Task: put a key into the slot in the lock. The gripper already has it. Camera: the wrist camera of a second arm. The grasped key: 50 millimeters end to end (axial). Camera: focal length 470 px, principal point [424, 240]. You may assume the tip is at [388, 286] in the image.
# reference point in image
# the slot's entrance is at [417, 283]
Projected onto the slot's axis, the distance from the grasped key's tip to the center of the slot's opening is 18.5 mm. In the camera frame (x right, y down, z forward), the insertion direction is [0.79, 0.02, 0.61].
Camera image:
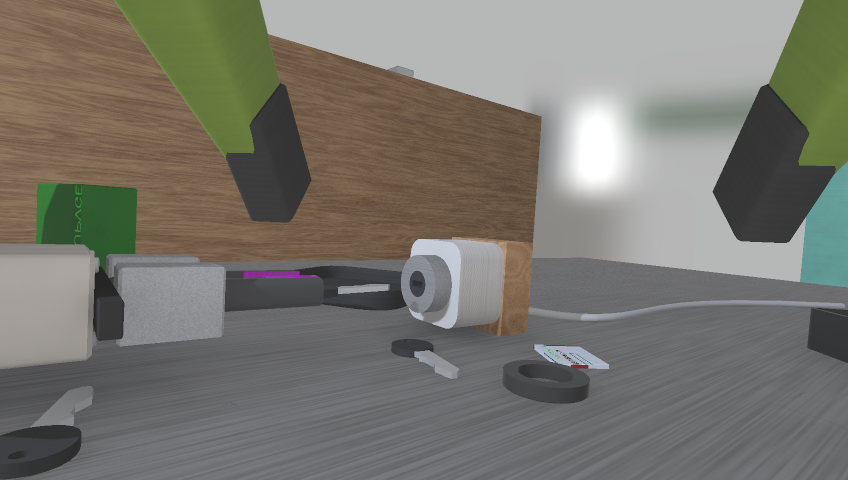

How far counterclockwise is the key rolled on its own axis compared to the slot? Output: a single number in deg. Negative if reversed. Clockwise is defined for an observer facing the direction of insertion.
1

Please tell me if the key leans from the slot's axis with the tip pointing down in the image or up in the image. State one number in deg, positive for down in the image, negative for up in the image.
-1
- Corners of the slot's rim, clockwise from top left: [412, 279], [422, 282], [422, 288], [412, 285]
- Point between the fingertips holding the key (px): [307, 286]
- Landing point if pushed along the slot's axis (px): [417, 285]
